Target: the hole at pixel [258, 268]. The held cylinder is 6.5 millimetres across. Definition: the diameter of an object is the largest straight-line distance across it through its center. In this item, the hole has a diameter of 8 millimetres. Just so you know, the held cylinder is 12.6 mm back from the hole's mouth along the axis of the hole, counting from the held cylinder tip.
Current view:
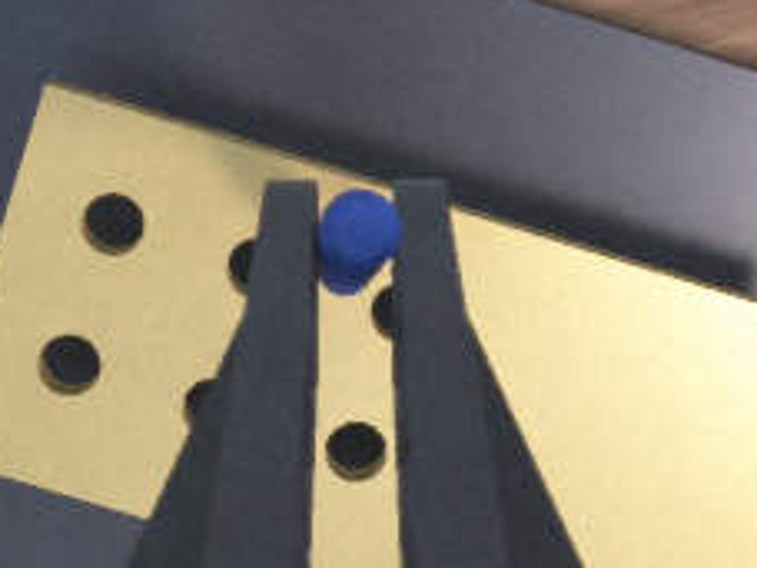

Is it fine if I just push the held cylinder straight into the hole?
Not yet. Swing the held cylinder's tail end 23° away from the camera, pivoting on its tip. Move the held cylinder 10.3 mm left and 5.6 mm away from the camera. Then push it straight in.
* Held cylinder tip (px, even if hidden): (344, 267)
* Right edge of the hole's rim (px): (289, 271)
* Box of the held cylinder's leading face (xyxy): [324, 246, 364, 288]
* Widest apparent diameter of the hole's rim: 64 px
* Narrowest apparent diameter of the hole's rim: 62 px
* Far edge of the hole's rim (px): (255, 299)
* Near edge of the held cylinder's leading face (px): (346, 246)
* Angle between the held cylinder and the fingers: 37°
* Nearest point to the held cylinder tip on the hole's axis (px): (250, 307)
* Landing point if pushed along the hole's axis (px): (344, 231)
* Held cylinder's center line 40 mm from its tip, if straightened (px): (347, 436)
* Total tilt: 23°
